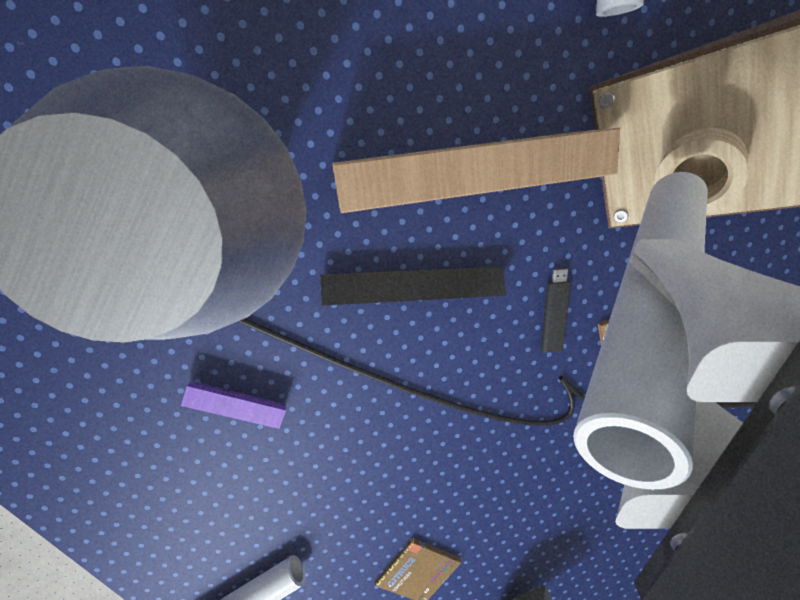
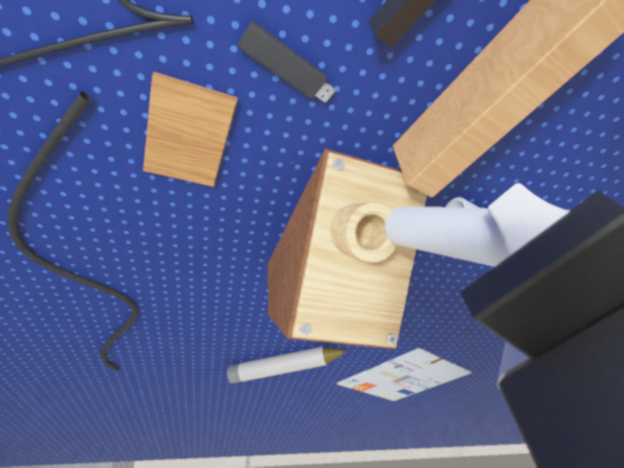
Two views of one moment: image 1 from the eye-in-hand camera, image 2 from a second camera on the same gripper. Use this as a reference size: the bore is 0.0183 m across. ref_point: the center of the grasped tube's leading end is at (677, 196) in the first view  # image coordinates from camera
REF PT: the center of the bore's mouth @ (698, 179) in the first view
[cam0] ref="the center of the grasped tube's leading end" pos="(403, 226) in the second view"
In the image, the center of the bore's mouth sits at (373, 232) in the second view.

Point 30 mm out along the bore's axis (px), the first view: (692, 204)
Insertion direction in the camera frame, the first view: [0.56, -0.48, 0.67]
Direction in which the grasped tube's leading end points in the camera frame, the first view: [0.52, -0.53, 0.66]
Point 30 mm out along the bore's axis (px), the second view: (407, 237)
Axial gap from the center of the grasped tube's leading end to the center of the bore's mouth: 22.7 mm
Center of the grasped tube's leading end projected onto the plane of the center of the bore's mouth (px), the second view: (378, 223)
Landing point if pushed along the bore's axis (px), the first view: (683, 178)
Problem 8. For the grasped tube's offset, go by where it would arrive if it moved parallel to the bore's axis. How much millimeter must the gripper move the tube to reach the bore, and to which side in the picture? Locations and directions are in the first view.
5.0 mm to the right
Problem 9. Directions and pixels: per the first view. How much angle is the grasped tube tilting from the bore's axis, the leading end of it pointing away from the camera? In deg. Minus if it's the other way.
-3
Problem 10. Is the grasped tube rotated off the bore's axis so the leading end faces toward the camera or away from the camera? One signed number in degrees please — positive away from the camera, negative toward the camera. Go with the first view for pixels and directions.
-3
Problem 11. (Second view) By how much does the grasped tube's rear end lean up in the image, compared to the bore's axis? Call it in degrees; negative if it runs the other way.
-1
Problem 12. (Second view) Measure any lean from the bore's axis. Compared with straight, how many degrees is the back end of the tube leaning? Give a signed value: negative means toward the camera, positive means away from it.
-3°
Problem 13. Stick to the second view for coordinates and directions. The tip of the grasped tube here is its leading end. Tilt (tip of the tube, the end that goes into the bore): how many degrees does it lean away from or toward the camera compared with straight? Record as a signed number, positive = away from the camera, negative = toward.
3°
